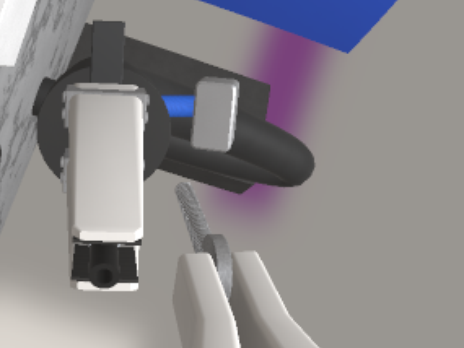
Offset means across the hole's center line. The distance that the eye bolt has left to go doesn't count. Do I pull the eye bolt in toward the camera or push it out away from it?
Push it out away from the camera, 24 mm.
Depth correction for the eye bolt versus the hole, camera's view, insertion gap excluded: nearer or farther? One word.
farther
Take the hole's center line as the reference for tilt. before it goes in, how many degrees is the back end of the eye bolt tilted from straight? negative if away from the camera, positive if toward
-3°
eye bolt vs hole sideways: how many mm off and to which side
21 mm, right
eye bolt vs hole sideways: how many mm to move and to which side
21 mm, left
